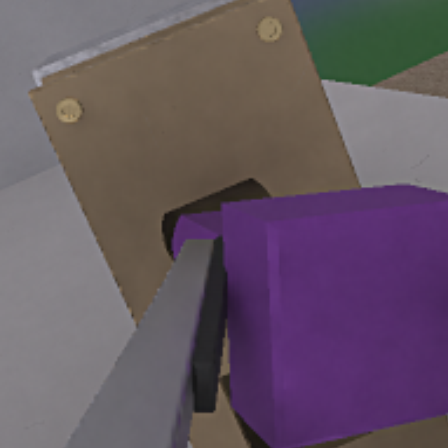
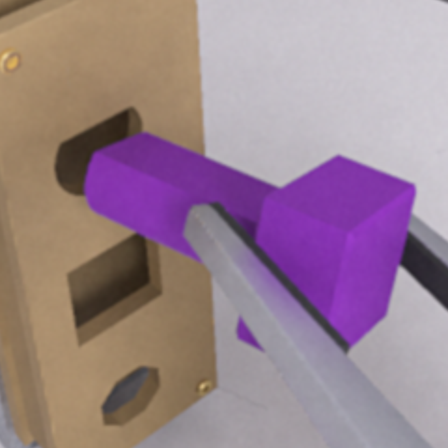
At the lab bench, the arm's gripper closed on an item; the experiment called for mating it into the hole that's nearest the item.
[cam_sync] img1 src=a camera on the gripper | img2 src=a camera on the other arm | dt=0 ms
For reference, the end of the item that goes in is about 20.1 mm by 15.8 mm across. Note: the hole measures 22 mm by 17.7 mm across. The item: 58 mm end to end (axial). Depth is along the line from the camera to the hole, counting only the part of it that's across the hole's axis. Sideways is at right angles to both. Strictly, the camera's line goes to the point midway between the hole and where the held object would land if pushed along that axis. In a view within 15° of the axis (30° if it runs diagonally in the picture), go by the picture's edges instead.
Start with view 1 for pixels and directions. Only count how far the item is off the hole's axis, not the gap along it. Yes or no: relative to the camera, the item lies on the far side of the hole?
Yes

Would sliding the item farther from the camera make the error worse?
Yes

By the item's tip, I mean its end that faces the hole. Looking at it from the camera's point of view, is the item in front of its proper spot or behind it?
behind

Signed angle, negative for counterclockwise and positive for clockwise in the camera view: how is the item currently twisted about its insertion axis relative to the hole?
20°

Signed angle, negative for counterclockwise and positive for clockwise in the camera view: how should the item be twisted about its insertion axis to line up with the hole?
-20°

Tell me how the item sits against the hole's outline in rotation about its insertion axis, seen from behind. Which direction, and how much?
Clockwise, 20 degrees

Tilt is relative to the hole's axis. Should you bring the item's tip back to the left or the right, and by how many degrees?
The right, 16°

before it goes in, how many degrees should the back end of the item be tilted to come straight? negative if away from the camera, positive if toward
-3°

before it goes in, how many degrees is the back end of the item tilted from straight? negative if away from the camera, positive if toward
+3°

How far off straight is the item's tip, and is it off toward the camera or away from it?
3°, away from the camera
